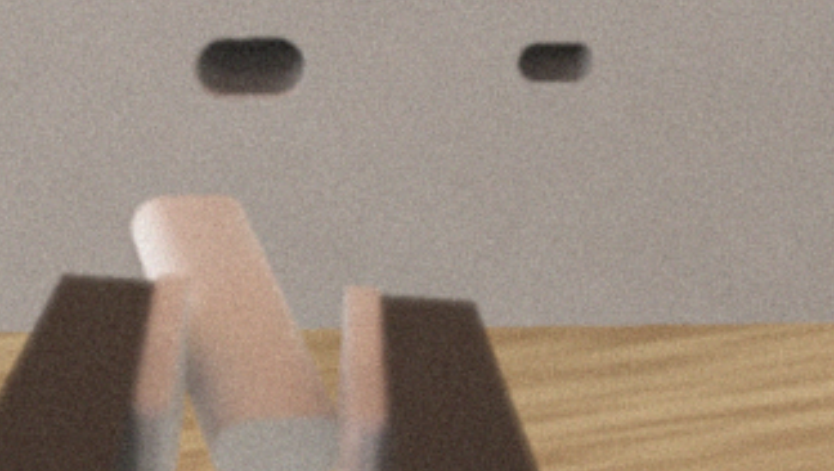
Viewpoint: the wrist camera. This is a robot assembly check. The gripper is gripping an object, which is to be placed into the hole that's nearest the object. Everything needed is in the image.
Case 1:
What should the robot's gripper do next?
Swing the object's back end 14 degrees left and 2 degrees to the near side, pivoting on its tip. Turn it 5 degrees counterclockwise, as seen from its back end. Move the object 0.0027 m right and 0.0059 m to the near side. Then push it straight in.

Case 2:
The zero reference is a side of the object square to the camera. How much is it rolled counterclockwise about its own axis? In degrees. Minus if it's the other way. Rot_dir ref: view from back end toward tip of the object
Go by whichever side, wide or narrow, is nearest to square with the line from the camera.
-22
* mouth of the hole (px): (251, 67)
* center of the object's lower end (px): (189, 223)
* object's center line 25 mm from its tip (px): (275, 439)
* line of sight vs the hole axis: 19 degrees
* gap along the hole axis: 0.0147 m
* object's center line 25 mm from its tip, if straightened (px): (158, 412)
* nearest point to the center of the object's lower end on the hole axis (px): (243, 142)
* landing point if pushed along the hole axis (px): (202, 141)
